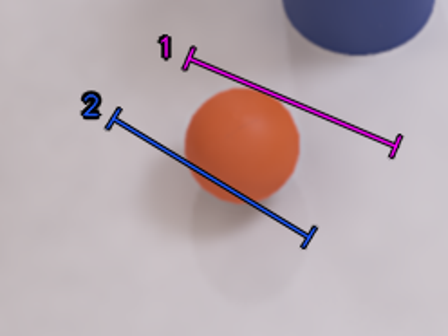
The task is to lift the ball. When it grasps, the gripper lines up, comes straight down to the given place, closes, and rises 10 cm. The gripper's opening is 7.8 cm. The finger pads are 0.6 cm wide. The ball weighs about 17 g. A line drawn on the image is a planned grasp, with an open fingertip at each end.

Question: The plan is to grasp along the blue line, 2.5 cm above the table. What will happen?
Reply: A finger catches its edge, and pushes it aside.
